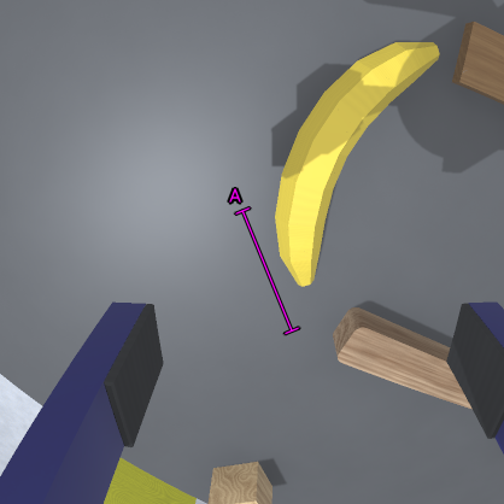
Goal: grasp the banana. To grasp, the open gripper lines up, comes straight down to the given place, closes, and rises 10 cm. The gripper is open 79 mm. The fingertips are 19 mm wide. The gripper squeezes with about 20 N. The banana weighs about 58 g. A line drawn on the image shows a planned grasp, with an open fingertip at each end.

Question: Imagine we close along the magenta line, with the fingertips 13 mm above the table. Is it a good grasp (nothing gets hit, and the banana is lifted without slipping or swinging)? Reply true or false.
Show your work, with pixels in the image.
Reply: Open fingertips: (242, 210) and (291, 330)
Way in: clear.
Between the pads: nothing. They close 2 mm to the side of it.
Answer: false
